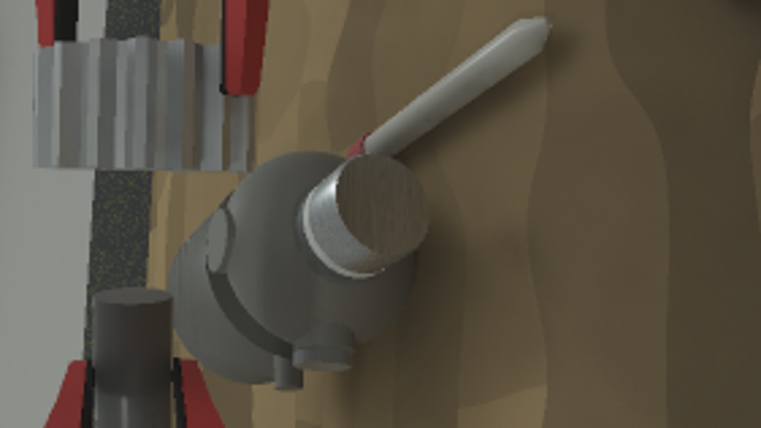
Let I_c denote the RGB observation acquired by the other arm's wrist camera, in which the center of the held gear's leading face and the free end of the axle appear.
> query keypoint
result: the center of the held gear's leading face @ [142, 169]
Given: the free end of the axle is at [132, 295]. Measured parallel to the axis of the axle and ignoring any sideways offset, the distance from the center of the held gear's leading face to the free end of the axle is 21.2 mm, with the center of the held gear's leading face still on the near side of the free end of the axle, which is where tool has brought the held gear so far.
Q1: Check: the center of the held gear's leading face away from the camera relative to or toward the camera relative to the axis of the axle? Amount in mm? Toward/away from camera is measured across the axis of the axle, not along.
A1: Away, 0.3 mm
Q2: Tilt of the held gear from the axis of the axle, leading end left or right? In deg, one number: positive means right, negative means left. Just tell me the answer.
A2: -1.7
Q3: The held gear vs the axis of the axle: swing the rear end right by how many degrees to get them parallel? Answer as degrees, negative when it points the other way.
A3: -1.7
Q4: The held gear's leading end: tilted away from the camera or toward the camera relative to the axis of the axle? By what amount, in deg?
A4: Toward, 5.0 degrees
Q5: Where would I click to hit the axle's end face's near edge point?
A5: [132, 304]
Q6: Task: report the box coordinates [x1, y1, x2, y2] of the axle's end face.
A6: [92, 287, 172, 304]
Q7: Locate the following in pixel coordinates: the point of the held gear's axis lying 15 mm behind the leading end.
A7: [144, 79]
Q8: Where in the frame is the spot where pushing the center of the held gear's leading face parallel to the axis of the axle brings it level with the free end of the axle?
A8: [143, 295]
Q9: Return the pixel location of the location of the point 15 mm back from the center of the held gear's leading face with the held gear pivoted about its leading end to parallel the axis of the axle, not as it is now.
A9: [141, 78]
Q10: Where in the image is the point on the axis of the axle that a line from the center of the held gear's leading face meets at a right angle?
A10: [131, 169]
